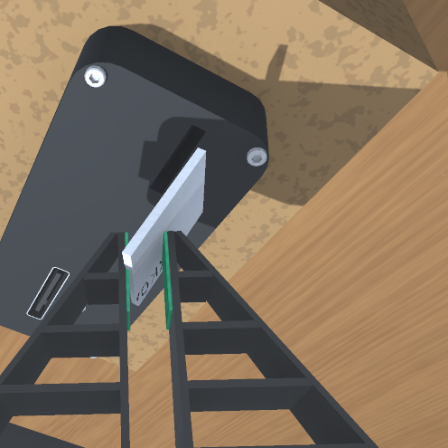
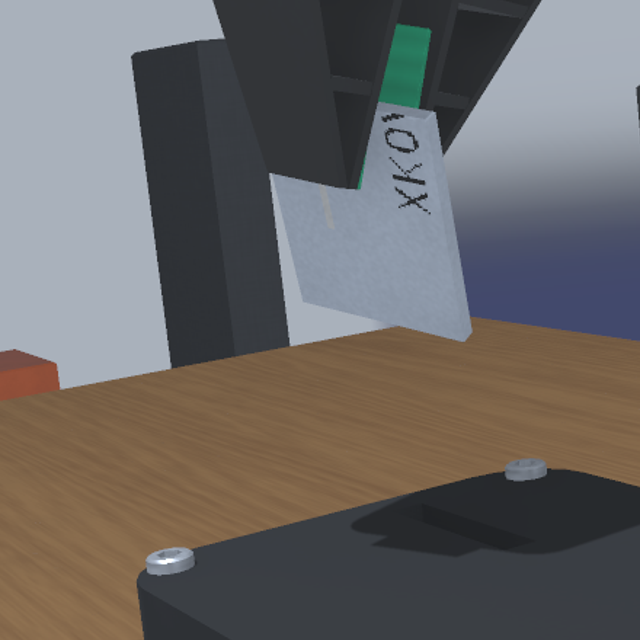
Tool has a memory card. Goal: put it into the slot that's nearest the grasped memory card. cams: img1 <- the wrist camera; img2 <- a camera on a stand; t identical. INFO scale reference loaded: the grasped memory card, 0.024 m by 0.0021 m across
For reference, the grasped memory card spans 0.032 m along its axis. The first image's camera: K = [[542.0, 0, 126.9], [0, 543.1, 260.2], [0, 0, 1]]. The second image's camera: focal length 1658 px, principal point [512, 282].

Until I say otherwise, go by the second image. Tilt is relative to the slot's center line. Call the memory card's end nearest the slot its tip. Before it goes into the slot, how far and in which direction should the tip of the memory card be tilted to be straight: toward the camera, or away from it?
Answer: 29° toward the camera
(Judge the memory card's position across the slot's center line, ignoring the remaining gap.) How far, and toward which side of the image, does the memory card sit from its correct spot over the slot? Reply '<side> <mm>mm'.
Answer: left 6.3mm
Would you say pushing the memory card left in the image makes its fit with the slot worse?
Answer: Yes
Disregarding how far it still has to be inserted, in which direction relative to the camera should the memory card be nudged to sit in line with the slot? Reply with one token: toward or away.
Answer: toward
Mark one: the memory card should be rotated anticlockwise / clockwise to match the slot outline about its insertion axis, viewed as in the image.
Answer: clockwise
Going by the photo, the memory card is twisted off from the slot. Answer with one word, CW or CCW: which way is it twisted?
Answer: CCW
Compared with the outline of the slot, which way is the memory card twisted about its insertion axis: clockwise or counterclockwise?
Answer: It's twisted counterclockwise.
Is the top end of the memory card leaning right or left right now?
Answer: Left
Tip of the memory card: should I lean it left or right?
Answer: Left.
